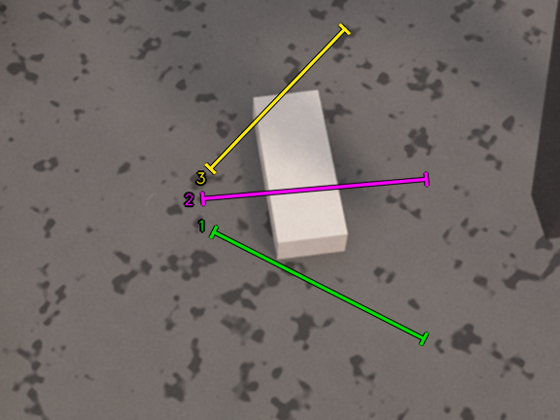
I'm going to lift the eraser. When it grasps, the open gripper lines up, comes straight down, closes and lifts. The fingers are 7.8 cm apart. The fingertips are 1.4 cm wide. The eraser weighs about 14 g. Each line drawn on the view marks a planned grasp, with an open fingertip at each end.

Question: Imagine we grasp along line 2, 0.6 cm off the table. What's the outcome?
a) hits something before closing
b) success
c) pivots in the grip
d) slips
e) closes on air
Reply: b
